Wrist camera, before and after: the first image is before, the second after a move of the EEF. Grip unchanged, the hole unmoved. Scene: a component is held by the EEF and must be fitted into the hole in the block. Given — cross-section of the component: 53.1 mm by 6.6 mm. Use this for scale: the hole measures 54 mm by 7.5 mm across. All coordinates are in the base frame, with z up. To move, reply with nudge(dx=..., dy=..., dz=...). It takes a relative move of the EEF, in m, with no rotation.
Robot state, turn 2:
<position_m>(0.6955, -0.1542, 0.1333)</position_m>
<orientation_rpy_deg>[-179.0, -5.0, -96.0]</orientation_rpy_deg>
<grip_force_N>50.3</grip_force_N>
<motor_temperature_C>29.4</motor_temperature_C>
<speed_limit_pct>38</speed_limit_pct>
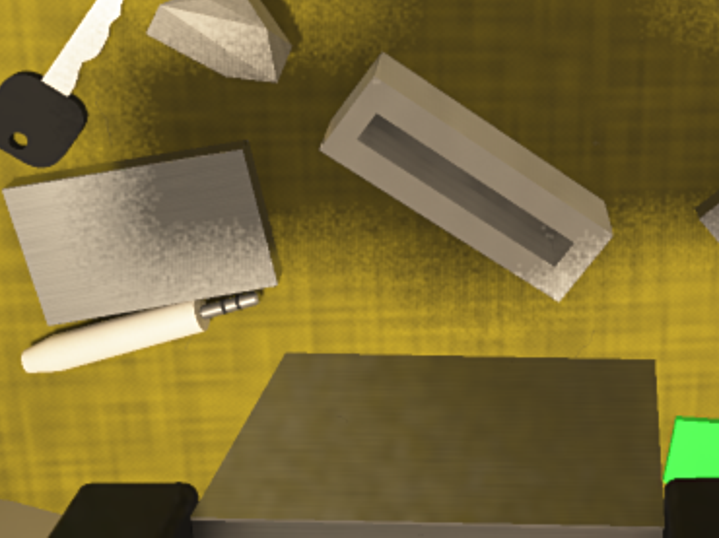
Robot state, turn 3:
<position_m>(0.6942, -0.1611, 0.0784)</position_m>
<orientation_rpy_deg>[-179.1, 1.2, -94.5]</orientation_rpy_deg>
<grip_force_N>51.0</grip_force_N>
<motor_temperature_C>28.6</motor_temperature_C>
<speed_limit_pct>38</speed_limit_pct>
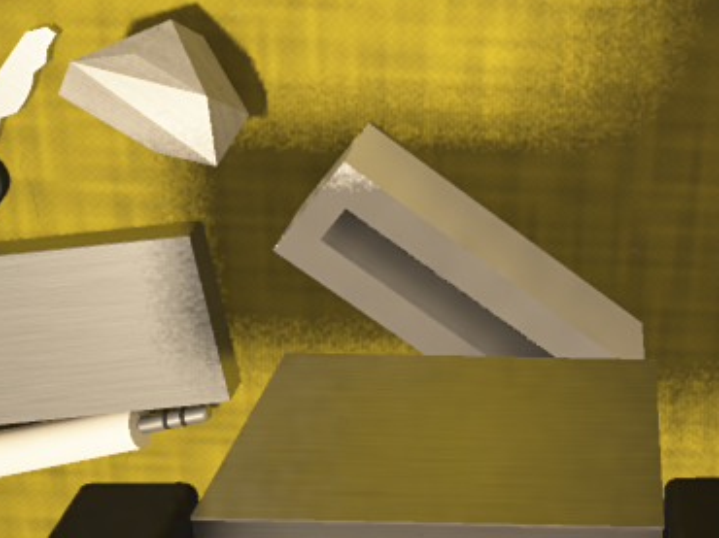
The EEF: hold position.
nudge(dx=0.0000, dy=0.0000, dz=0.0000)

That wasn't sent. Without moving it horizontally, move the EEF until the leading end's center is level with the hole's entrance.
nudge(dx=0.0000, dy=0.0000, dz=-0.0293)

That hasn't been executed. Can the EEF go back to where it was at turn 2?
nudge(dx=0.0013, dy=0.0069, dz=0.0549)
